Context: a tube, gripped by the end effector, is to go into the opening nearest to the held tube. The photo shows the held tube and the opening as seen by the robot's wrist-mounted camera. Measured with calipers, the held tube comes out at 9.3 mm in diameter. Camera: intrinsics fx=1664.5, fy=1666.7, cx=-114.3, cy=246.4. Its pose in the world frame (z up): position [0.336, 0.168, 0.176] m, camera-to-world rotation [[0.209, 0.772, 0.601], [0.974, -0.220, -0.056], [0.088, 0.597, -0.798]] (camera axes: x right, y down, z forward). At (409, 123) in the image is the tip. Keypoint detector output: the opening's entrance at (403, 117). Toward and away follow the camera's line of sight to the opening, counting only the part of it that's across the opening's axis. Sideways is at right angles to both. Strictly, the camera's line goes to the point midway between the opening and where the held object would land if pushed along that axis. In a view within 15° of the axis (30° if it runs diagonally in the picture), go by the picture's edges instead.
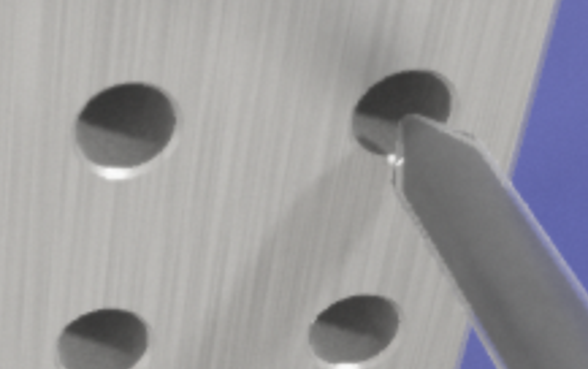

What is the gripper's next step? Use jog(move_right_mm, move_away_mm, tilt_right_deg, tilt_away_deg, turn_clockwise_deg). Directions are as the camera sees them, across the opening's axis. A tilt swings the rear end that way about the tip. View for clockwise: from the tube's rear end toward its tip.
jog(-0.2, 0.2, 0, -1, 0)

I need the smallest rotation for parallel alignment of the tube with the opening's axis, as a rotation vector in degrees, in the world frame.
[1, -1, 0]

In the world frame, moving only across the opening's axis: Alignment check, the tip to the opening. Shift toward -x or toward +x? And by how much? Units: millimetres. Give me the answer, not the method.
+x, 0.3 mm

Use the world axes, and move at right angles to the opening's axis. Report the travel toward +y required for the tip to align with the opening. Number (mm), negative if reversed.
-0.1

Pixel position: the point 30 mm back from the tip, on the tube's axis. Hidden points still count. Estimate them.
(533, 317)

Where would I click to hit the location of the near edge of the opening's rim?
(382, 84)

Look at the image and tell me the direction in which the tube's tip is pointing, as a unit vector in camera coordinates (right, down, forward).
[-0.10, -0.61, 0.79]

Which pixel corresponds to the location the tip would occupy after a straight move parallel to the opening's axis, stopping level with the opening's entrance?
(404, 115)
